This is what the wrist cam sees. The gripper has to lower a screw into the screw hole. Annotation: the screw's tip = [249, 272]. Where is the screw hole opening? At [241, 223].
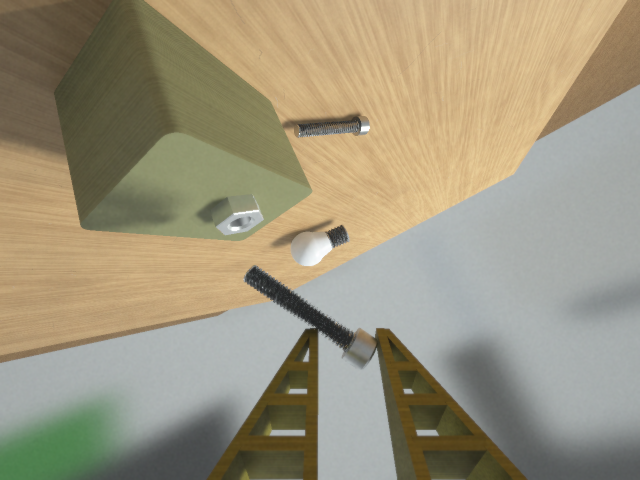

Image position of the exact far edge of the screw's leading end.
[251, 275]
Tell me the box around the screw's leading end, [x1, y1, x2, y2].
[242, 264, 255, 281]
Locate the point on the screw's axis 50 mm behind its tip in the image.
[361, 350]
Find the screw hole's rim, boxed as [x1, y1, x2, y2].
[230, 218, 251, 229]
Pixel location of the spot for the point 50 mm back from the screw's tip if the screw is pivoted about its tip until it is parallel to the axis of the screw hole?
[299, 409]
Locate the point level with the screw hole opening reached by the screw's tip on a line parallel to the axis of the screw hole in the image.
[230, 221]
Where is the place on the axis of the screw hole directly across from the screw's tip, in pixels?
[259, 272]
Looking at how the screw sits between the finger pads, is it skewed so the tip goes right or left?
Left
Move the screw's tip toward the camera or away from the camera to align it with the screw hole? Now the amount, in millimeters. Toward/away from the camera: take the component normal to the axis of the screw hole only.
Away, 5 mm
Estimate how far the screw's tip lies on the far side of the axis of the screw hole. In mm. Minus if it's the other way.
-5
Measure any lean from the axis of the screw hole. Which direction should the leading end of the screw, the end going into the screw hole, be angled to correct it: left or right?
right
